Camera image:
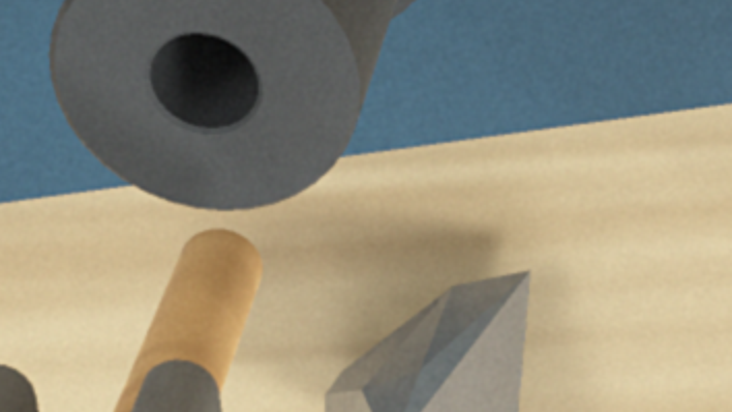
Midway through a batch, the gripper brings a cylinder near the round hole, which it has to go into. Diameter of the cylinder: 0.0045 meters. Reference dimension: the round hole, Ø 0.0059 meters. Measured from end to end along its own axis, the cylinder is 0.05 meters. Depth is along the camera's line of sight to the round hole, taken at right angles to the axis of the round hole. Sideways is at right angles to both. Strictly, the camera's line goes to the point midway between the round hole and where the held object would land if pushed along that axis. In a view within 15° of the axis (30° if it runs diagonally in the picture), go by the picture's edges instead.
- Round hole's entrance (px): [203, 83]
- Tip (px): [220, 265]
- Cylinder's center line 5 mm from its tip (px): [204, 309]
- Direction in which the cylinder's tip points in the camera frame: [-0.01, -0.43, 0.90]
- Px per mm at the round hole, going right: 19.0
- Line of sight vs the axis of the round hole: 33°
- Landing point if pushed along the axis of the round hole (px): [240, 215]
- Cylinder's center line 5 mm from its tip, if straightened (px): [200, 319]
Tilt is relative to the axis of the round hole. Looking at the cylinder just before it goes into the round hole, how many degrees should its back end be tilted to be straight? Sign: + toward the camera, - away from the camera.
-8°
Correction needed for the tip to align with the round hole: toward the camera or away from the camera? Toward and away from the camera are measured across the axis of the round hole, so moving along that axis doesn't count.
Toward
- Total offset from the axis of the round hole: 8.5 mm
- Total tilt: 8°
